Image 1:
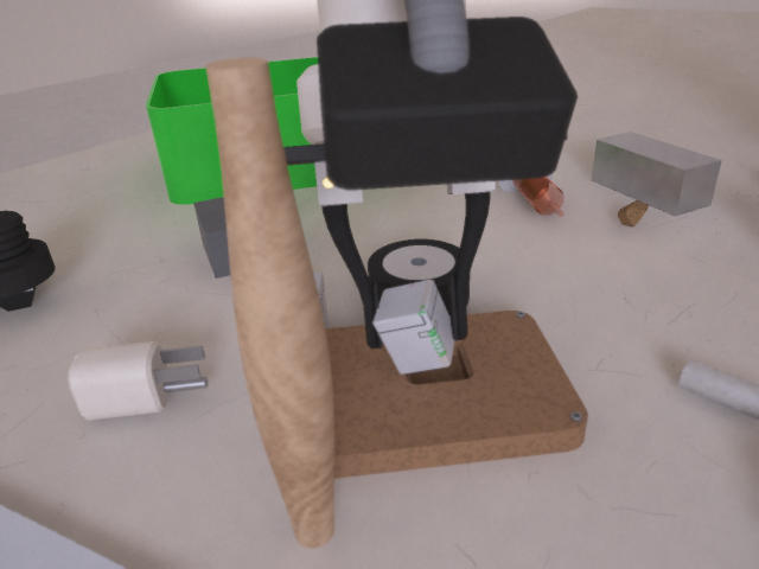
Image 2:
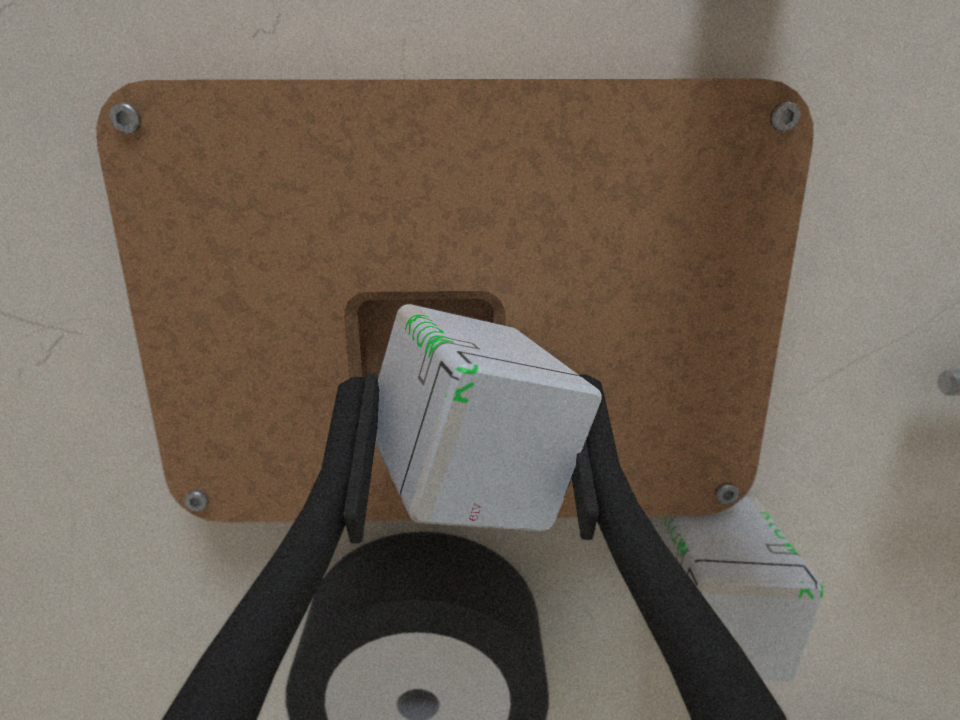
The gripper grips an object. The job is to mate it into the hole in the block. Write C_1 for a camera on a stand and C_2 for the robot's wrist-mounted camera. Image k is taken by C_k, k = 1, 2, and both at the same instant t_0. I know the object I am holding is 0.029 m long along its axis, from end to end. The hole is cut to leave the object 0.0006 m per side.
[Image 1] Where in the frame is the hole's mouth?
(435, 360)
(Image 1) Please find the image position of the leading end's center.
(428, 352)
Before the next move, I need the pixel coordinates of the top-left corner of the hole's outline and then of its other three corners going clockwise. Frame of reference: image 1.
(404, 346), (457, 341), (470, 375), (412, 381)
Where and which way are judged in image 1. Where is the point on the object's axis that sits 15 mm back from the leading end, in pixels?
(415, 326)
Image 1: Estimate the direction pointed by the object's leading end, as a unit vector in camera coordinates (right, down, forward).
[0.39, 0.78, 0.48]
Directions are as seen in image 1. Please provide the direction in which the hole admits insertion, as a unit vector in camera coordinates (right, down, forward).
[0.05, 0.86, 0.50]
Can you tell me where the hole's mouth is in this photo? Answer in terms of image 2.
(426, 367)
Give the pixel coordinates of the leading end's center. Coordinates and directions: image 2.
(443, 377)
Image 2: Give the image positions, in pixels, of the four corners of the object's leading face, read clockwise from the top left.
(402, 306), (515, 331), (479, 440), (367, 425)
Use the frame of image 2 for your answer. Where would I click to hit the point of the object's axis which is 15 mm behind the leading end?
(474, 413)
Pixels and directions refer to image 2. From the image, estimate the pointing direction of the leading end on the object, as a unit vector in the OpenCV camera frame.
[-0.36, -0.34, 0.87]
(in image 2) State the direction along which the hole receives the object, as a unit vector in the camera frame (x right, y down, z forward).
[-0.02, -0.35, 0.94]
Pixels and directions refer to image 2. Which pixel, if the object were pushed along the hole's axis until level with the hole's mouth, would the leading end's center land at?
(444, 367)
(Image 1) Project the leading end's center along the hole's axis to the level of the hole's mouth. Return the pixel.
(428, 361)
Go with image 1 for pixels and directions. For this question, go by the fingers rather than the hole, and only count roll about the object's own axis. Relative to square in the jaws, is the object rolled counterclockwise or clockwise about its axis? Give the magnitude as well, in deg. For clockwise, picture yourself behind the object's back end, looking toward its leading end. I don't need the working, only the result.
19° clockwise
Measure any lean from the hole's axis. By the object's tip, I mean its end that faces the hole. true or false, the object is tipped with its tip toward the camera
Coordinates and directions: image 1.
false
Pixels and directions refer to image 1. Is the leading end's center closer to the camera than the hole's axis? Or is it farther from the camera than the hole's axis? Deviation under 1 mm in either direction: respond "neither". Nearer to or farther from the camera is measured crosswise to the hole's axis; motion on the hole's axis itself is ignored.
neither
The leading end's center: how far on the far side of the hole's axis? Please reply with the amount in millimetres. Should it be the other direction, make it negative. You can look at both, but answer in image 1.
0
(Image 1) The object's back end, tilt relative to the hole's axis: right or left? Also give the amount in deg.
20° left
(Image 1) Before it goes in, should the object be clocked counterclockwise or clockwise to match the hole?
counterclockwise
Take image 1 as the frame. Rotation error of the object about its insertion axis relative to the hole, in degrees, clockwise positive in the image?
+19
